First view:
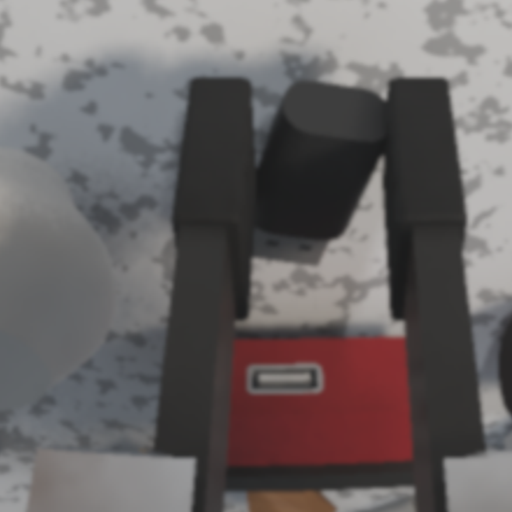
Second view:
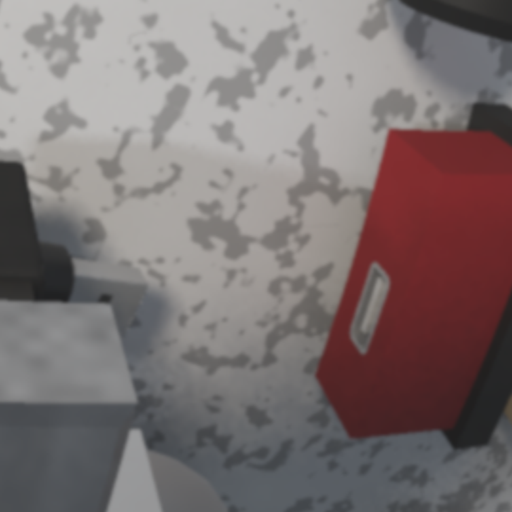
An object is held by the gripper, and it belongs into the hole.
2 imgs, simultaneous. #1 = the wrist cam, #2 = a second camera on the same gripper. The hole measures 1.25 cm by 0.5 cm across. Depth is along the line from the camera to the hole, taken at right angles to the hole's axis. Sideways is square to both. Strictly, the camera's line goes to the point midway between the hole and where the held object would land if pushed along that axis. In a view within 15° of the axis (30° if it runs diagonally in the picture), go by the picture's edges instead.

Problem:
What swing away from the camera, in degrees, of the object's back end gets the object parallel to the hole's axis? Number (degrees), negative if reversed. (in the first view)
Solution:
10
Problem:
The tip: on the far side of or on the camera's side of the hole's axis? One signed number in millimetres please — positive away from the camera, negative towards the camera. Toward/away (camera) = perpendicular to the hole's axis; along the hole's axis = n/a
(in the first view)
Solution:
-0.1
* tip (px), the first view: (282, 251)
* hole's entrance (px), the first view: (284, 379)
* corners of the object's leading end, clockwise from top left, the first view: (246, 234), (319, 244), (318, 267), (245, 257)
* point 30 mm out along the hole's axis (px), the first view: (283, 283)
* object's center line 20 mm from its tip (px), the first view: (308, 184)
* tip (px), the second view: (128, 309)
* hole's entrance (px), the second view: (369, 308)
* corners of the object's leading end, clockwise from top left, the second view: (140, 266), (150, 284), (117, 351), (108, 332)
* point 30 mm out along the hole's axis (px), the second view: (188, 310)
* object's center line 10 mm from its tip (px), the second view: (65, 301)
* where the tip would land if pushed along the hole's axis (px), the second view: (369, 309)
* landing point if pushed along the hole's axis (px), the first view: (284, 379)
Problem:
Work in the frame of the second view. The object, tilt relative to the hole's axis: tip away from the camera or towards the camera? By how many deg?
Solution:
15 degrees away
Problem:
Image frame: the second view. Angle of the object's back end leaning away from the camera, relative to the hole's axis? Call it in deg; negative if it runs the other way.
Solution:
-15
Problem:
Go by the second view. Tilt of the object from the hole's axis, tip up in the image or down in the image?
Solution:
down
